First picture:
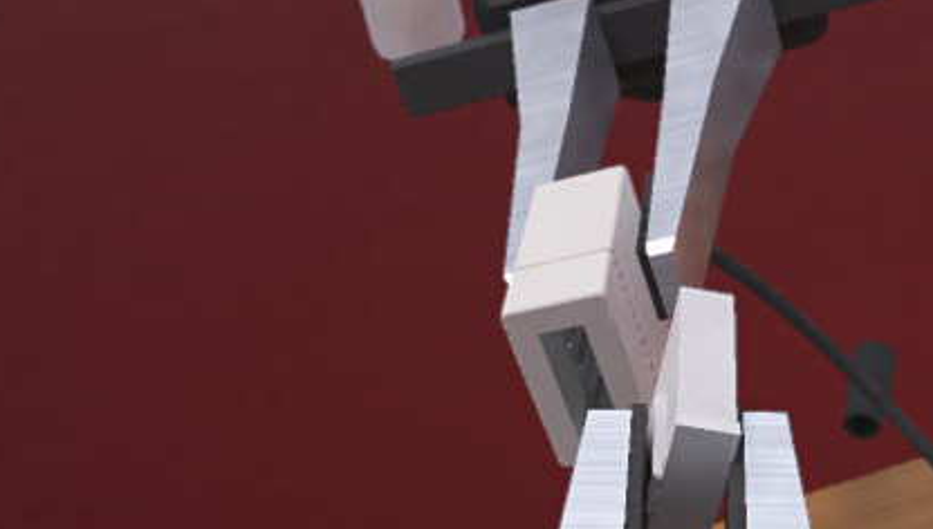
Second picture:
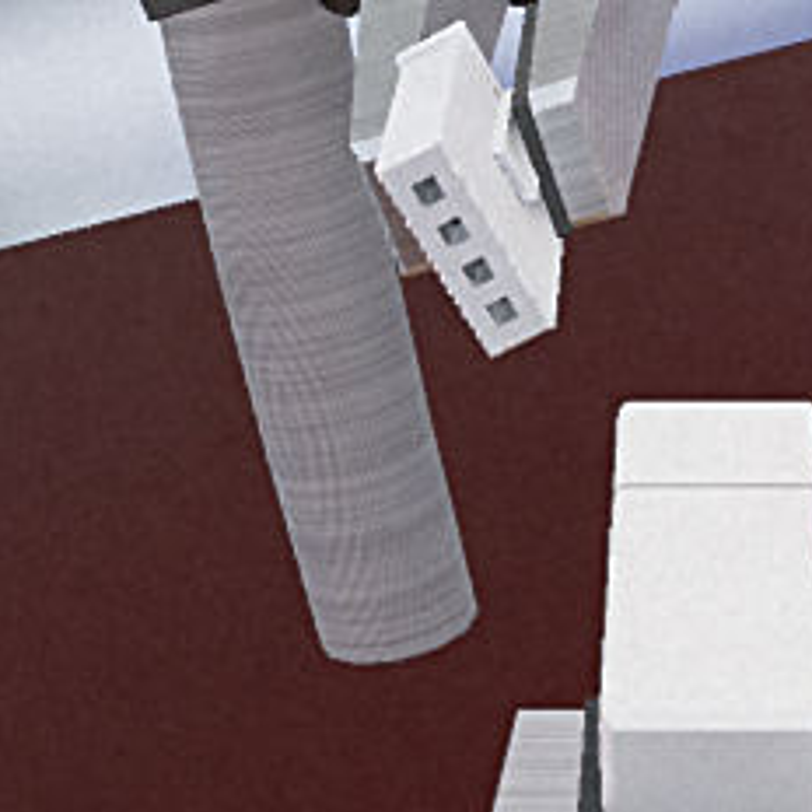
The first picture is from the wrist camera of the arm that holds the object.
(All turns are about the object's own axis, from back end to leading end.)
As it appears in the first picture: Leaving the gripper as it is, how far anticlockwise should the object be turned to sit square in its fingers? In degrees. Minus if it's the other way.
11
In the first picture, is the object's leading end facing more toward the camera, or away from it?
away
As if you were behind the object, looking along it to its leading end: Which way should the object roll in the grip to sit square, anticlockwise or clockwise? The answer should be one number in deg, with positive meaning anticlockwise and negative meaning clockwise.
11
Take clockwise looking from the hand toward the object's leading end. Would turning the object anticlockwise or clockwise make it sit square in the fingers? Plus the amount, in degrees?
11° anticlockwise
